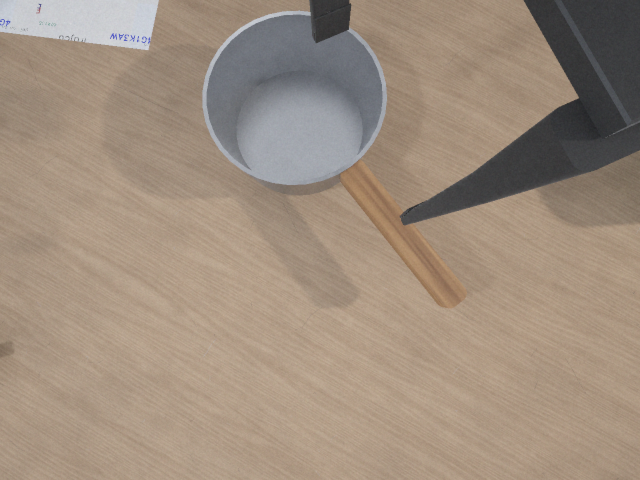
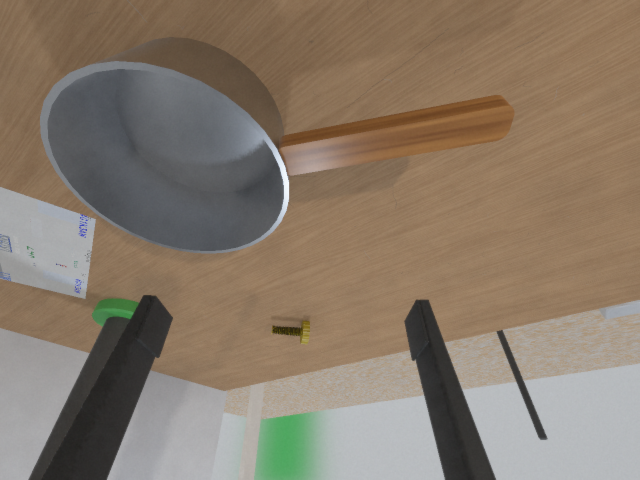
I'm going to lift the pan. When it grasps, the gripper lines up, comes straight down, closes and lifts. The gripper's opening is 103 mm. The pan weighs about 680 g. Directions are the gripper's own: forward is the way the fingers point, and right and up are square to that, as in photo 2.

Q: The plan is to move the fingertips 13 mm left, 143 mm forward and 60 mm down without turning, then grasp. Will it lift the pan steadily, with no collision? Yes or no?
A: No
